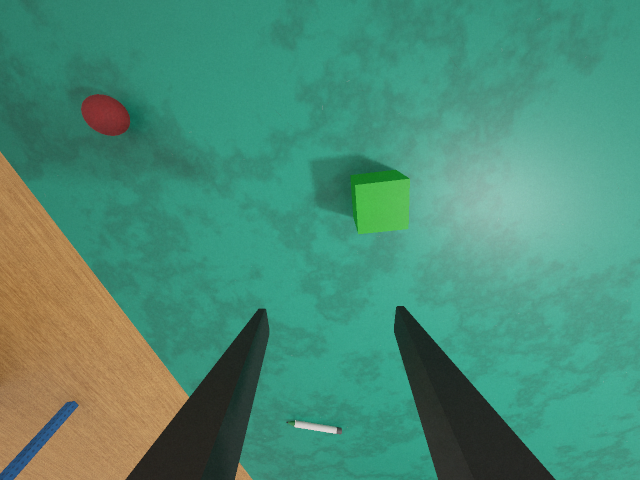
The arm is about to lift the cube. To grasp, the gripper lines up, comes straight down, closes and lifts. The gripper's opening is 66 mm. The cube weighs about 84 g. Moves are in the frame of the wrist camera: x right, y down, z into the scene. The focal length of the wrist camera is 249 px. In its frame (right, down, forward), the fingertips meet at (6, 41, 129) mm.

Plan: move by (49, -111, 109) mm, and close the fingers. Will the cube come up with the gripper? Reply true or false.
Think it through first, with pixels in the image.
Open fingertips: (342, 168) and (411, 165)
Their height above the table: 8 mm
Way in: clear.
The fingers overlap it by 37 mm from their tips.
Width at the pads: 45 mm
Once gripped, the pads press on it head-on.
Weight: about 84 g
Center of mass: (377, 200), 23 mm horizontally from the middle of where it's gripped
The pads can hold that.
Answer: true

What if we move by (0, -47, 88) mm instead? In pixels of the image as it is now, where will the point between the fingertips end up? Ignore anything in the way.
(326, 232)

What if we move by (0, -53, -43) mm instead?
(336, 205)

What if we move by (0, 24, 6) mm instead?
(330, 359)

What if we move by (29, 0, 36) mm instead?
(371, 301)

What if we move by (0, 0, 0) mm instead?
(330, 318)

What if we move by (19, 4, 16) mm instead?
(361, 316)

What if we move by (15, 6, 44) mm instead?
(350, 307)

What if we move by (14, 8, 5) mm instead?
(355, 331)
